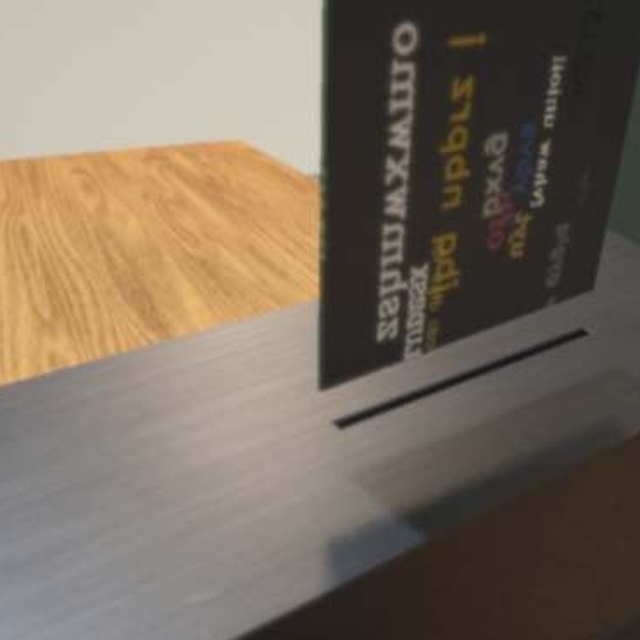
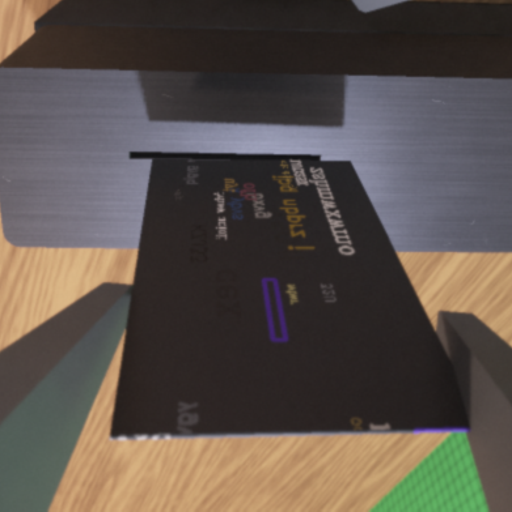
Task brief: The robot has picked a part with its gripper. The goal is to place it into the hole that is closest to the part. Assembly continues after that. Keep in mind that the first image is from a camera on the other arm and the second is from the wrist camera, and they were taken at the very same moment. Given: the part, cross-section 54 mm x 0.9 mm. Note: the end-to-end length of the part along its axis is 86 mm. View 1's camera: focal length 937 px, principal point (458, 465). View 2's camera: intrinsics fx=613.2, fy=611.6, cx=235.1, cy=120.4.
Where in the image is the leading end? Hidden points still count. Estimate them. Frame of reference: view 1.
(471, 334)
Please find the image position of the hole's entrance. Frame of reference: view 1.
(476, 372)
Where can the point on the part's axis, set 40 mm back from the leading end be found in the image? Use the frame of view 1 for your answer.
(507, 43)
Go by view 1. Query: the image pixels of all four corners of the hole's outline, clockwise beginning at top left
(334, 420), (582, 327), (590, 332), (343, 427)
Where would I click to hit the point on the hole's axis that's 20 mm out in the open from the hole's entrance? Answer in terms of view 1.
(496, 256)
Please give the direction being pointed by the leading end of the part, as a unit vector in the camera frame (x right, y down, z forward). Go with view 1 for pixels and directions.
[-0.10, 0.79, 0.60]
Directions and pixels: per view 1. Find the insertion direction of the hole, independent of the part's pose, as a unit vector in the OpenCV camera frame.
[-0.14, 0.79, 0.60]
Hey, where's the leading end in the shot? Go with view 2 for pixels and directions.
(252, 161)
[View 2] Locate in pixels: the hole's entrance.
(225, 156)
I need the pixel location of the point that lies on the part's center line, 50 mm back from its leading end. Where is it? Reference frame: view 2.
(272, 276)
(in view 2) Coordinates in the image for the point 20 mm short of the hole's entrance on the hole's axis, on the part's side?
(226, 189)
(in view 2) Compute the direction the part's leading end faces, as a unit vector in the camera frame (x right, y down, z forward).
[-0.05, -0.40, 0.92]
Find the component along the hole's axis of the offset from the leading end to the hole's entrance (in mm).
10.8 mm
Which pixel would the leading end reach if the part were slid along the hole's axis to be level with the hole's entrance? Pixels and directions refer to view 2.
(250, 144)
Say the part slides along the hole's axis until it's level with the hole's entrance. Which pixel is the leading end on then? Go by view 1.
(461, 396)
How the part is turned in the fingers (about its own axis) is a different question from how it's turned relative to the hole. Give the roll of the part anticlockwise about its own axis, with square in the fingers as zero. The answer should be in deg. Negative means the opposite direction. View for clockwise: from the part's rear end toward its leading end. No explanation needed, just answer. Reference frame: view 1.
-1.0
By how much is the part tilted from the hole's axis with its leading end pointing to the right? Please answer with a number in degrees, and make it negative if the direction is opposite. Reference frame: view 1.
2.1
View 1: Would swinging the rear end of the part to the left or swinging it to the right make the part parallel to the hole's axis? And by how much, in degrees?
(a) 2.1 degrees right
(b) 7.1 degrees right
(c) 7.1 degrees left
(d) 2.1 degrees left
a
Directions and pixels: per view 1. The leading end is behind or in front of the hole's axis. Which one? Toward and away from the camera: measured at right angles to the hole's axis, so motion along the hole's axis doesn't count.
In front
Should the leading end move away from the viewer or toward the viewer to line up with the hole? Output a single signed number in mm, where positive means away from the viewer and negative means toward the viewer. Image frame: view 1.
7.8
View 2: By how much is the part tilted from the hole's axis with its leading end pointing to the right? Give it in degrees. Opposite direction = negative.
-1.3
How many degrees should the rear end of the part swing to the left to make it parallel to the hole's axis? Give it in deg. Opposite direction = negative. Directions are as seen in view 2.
1.3
